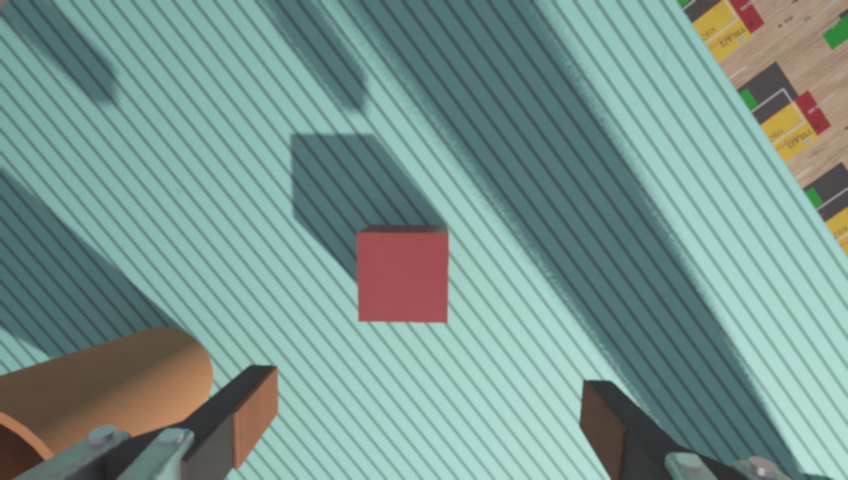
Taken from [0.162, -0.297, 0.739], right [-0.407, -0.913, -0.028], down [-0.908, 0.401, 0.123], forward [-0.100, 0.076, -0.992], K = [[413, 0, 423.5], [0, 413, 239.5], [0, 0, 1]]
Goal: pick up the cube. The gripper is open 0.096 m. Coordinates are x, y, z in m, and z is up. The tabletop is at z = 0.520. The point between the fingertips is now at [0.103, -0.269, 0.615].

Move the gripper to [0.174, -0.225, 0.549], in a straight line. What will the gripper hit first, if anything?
The cube

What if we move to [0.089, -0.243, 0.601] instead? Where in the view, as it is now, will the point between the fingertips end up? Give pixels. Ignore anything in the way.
[380, 440]

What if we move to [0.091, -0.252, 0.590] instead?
[402, 407]

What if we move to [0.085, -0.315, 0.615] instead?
[586, 391]

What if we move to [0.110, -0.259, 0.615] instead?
[392, 389]

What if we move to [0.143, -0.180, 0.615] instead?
[130, 391]

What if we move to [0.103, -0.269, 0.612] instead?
[428, 392]
